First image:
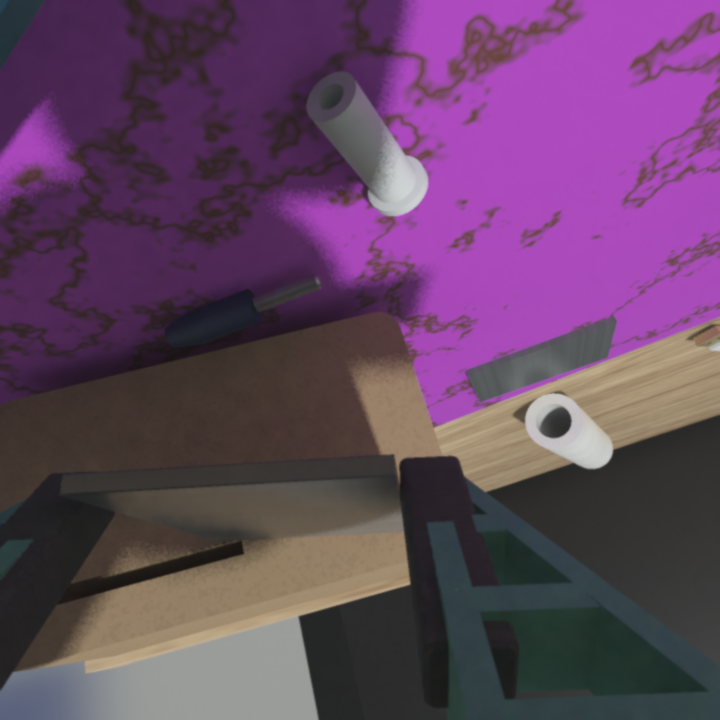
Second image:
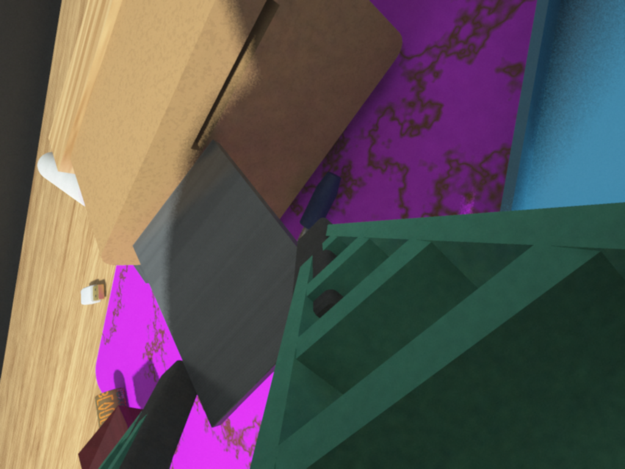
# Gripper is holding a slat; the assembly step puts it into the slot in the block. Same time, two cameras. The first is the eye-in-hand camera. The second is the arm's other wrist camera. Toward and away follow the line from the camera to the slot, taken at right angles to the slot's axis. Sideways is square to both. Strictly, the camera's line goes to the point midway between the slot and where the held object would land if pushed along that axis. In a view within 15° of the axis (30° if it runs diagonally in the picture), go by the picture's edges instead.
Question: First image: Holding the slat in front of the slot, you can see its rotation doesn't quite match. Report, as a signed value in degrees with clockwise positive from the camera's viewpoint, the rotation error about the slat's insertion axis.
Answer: +12 degrees

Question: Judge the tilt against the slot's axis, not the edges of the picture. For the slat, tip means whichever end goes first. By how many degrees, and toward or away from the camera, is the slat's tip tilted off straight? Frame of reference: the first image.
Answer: 3 degrees, toward the camera.

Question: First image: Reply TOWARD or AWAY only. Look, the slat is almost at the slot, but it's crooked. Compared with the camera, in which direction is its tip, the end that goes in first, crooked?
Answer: TOWARD

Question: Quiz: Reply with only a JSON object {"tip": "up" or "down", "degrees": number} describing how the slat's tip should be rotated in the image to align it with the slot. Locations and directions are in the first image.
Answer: {"tip": "down", "degrees": 2}

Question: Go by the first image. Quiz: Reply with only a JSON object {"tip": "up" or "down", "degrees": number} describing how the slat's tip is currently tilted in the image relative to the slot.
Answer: {"tip": "up", "degrees": 2}

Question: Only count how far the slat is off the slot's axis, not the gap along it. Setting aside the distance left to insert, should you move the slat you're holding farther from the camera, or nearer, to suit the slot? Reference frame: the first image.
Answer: Farther

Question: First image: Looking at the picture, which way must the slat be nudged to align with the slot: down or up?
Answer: Down

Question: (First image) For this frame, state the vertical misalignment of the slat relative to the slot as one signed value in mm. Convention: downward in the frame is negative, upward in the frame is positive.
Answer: +21.5 mm
